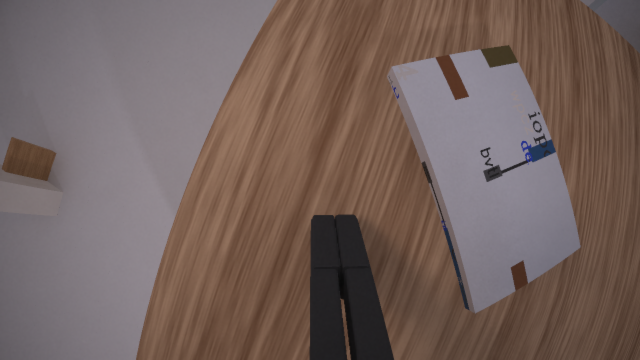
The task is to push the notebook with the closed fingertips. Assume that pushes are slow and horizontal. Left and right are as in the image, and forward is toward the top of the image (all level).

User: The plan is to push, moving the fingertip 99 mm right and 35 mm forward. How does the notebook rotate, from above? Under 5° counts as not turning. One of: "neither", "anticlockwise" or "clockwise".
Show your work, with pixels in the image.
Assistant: The push goes from (334, 230) to (506, 161).
In the image, it goes mostly right.
The center of mass is at (499, 165).
The push's line passes through the center of mass.
Pushing right, through the center of mass, slides it with almost no turn.
Answer: neither

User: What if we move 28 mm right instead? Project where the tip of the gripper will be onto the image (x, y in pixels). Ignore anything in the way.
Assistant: (392, 229)

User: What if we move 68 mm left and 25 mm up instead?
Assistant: (175, 227)
